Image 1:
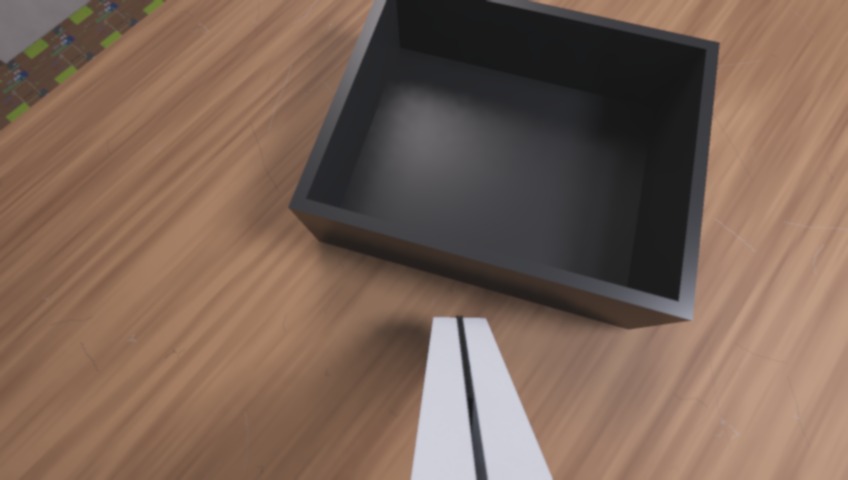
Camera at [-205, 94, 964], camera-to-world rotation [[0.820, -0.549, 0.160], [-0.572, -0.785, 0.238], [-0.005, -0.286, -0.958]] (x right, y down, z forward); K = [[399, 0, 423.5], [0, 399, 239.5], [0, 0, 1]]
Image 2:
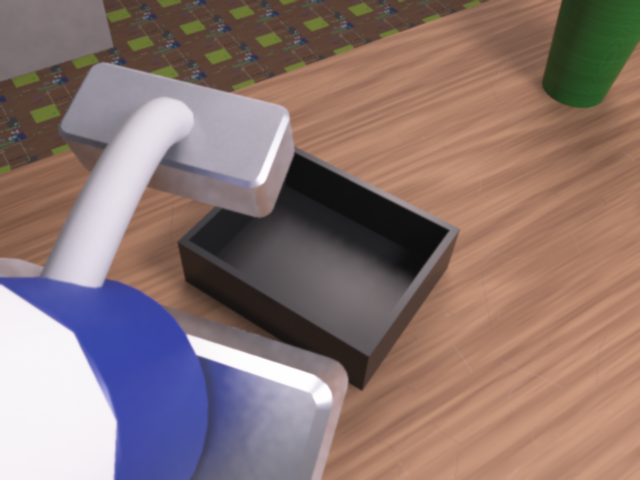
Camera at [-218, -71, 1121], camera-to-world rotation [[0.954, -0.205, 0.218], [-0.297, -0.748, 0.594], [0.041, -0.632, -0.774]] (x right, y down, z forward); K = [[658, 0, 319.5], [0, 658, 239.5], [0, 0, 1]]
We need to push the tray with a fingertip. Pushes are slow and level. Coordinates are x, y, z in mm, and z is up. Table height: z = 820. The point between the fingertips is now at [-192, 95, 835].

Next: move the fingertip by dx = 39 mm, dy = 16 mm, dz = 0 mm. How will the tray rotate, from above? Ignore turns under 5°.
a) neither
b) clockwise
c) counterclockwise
c

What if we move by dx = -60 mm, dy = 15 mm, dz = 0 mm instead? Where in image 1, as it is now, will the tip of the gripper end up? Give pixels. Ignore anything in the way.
[264, 408]
